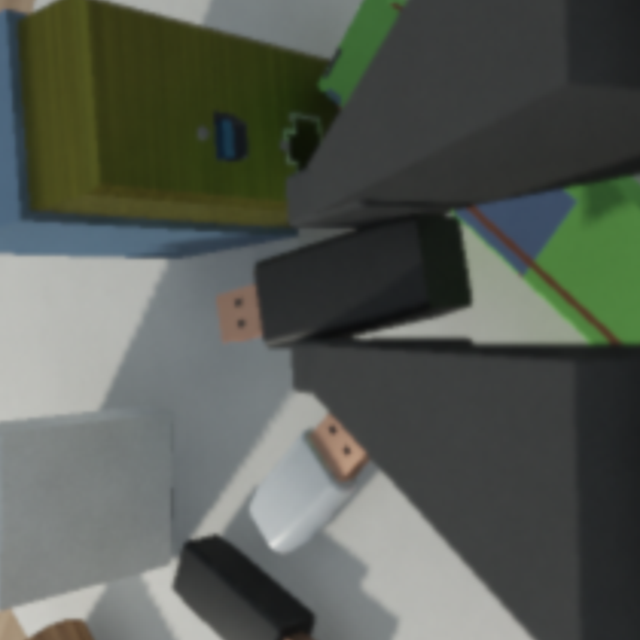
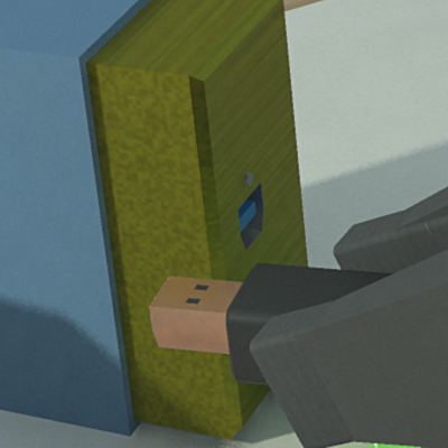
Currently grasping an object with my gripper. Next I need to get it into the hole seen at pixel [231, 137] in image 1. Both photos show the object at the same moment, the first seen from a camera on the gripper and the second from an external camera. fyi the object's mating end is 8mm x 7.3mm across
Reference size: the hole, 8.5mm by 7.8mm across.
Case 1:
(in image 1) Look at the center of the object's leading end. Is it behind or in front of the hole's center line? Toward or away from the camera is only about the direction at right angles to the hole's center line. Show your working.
Image 1: tip at [234, 318], hole at [231, 137]
Image 2: tip at [161, 313], hole at [251, 218]
Let g be the gap along the axis, d the offset away from image 1's camera, and s the offset downward in image 1
s ≈ 30.6 mm
In image 1 it looks -8.7 mm out along the axis: 0.7 g + 0.71 d - 0.09 s = -8.7
In image 2 it looks 14.8 mm across the axis (down is positive): 0.72 d + 0.7 s = 14.8
Solving: g = 0.8 mm, d = -9.2 mm
=> In front
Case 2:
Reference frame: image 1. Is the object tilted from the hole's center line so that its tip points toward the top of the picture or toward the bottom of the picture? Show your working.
Tip at [234, 318]
30 mm back along its center line: [363, 283]
If it were straight, that would be at [368, 303]
The difference has a component of 21.0 px toward the top of the picture
At about 6.59 px/mm, that's 21.0 / 6.59 = 3.2 mm
Its tail end leans asin(3.2 / 30) = 6° that way, so its tip points toward the bottom of the picture
=> Down
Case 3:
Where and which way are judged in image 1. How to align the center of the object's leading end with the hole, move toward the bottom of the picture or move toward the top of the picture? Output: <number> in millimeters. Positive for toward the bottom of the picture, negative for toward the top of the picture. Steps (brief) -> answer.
Tip at [234, 318], hole at [231, 137]
Gap along the axis ≈ 0.6 mm
Pushed straight in, it lands at [231, 319]
Its miss has a component of 177.7 px toward the bottom of the picture
Scale that way ≈ 5.81 px/mm
Offset = 177.7 / 5.81 = 30.6 mm
=> -30.6
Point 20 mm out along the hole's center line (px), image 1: [315, 112]
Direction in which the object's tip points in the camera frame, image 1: [-0.72, 0.17, 0.67]
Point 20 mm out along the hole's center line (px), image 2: [378, 237]
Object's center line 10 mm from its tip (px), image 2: [230, 319]
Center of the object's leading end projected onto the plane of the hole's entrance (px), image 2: [157, 312]
